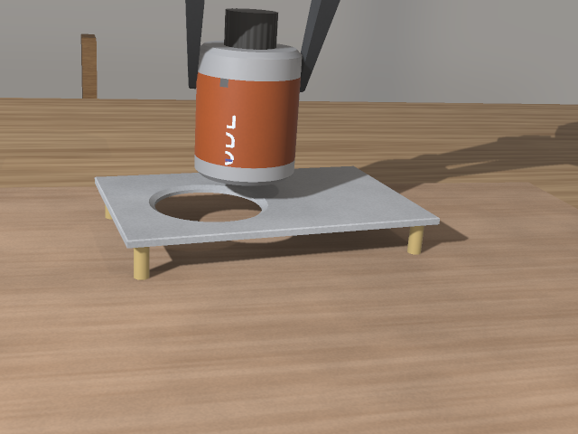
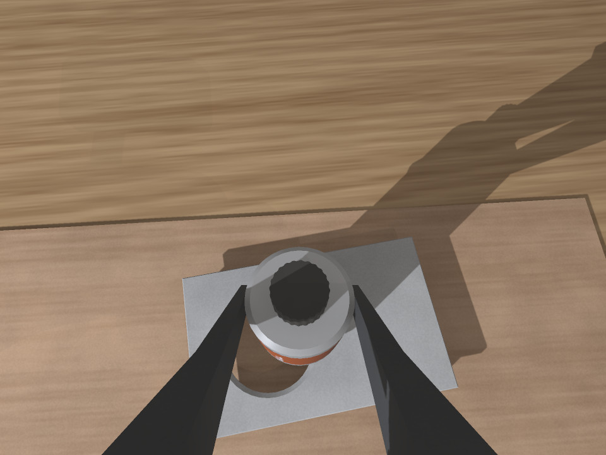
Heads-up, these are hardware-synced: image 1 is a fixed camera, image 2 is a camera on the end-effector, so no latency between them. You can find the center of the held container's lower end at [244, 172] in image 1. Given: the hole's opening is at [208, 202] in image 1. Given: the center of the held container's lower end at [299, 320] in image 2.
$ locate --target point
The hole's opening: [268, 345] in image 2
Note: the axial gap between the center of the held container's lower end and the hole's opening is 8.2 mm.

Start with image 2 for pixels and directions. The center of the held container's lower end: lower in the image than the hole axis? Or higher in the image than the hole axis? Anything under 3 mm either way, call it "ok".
Higher
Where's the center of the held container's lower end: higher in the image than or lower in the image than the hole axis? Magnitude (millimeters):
Higher, 9.5 mm
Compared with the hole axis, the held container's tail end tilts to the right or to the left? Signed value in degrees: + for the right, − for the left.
0
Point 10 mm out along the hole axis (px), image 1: [209, 175]
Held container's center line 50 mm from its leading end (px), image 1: [250, 34]
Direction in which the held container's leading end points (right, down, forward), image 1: [-0.06, 0.95, 0.32]
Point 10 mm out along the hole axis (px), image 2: [267, 343]
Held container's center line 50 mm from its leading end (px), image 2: [299, 295]
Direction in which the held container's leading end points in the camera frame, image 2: [0.00, 0.37, 0.93]
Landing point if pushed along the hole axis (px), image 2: [299, 323]
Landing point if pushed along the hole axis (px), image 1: [243, 194]
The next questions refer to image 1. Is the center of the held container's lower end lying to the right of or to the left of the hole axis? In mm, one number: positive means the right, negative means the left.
+12.3
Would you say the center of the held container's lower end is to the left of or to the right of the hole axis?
Right
